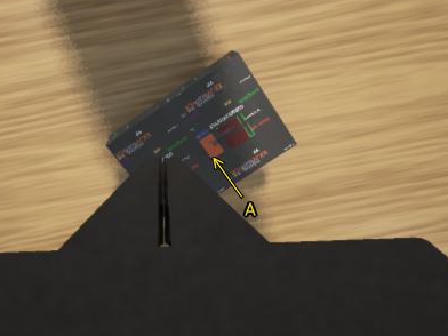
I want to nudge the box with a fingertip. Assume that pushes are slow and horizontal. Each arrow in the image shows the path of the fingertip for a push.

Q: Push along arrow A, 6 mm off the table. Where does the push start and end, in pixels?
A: From [241, 196] to [214, 158]

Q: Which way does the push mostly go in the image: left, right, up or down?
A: up

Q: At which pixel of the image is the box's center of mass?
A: [200, 139]

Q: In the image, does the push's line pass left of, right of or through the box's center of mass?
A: Through it

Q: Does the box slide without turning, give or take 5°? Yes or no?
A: Yes
